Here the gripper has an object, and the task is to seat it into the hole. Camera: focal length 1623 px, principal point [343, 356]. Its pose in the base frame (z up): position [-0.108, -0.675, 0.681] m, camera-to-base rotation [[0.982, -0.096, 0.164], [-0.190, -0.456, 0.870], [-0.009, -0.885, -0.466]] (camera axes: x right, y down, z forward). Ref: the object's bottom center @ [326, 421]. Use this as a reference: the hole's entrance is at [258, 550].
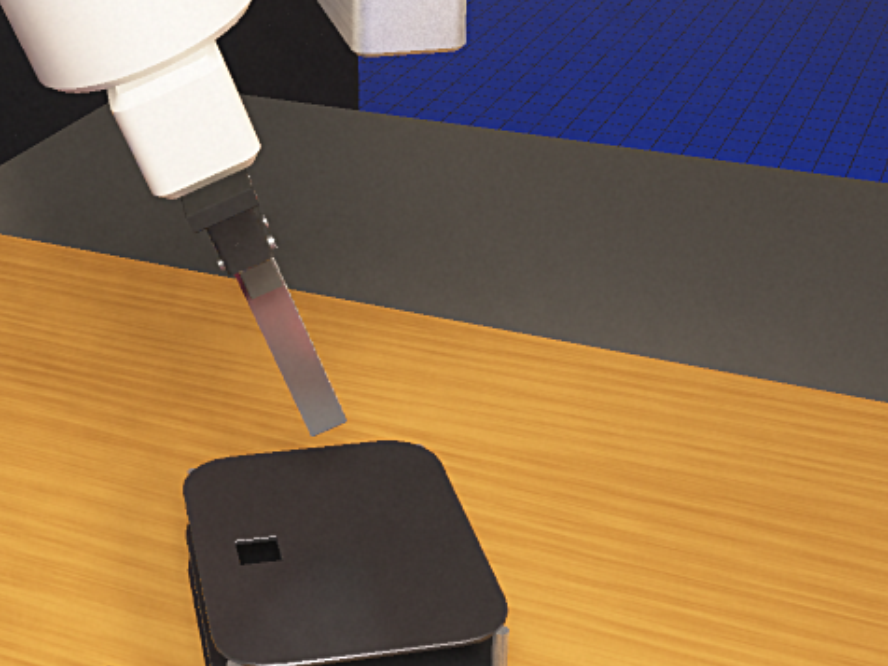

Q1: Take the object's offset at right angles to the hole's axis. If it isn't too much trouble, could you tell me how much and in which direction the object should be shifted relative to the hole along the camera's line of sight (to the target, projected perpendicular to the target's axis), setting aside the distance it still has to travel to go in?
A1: 28.3 mm toward the camera

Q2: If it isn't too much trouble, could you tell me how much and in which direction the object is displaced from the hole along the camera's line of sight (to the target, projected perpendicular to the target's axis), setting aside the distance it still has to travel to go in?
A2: 28.3 mm away from the camera

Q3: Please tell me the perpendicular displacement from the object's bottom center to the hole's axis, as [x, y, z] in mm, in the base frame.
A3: [-27.7, -24.5, 0.0]

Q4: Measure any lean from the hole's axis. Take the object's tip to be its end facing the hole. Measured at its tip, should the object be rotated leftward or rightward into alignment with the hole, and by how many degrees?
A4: Leftward, 21°

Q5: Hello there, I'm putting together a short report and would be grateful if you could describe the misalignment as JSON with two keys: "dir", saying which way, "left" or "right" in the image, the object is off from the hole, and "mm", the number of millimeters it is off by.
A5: {"dir": "right", "mm": 23.7}

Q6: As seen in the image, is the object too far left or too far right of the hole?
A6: Too far right

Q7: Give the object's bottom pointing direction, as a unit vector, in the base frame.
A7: [0.35, 0.00, -0.94]

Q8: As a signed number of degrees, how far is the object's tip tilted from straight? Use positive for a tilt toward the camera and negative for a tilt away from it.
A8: -3°

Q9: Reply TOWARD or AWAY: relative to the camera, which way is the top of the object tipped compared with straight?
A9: TOWARD

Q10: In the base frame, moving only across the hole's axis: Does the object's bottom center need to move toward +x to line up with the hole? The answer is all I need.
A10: no
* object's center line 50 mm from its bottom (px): [270, 300]
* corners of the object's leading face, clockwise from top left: [308, 419], [339, 406], [345, 422], [314, 436]
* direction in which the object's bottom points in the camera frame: [0.36, 0.79, 0.49]
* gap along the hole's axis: 31.9 mm
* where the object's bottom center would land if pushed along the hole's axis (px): [327, 501]
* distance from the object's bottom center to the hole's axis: 37.0 mm
